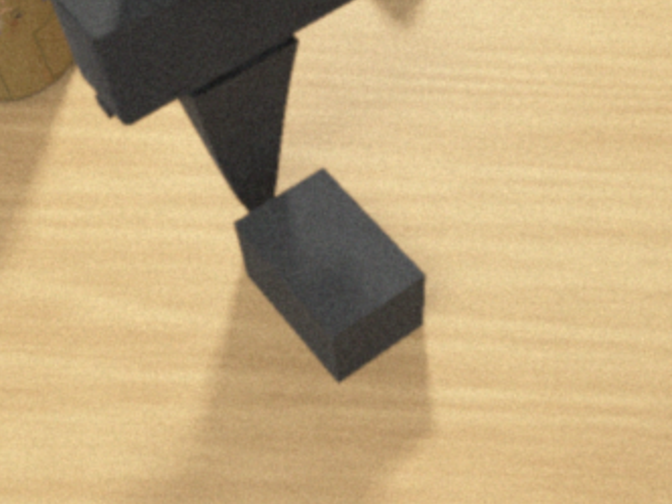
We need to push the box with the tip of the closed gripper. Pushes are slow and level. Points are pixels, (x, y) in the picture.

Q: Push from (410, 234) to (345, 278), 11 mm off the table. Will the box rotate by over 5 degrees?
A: No.
